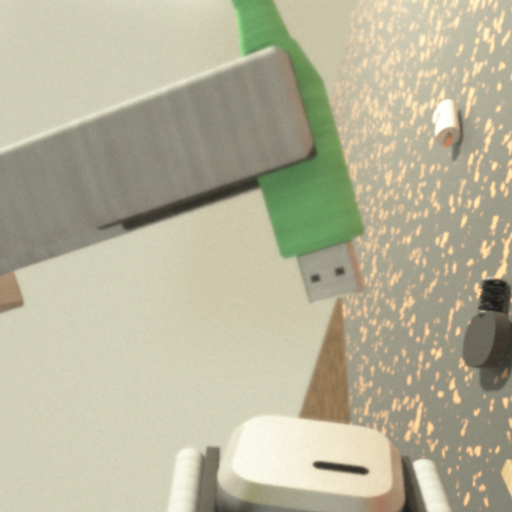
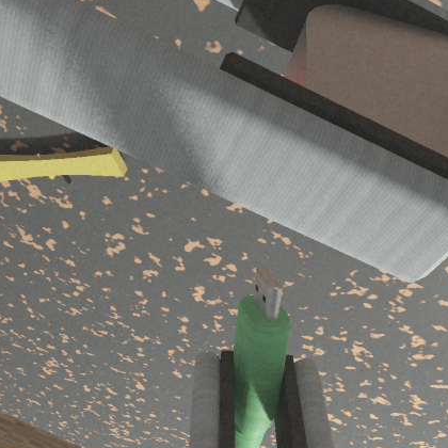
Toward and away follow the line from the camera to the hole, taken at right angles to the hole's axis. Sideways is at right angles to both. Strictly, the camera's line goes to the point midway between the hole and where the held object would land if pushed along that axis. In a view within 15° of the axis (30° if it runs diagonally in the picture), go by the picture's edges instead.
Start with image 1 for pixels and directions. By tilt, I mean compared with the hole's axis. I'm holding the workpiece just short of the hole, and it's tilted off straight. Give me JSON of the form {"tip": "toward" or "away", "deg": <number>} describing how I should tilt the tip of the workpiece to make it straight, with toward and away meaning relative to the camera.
{"tip": "away", "deg": 12}
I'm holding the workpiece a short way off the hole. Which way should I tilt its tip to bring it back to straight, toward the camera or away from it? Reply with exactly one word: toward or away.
away
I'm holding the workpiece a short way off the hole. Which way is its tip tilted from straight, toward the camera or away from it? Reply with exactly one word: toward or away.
toward
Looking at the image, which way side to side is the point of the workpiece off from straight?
Right
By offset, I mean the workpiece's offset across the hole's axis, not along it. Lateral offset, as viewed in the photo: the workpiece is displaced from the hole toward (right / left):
Left
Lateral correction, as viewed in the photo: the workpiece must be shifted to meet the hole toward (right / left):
Right
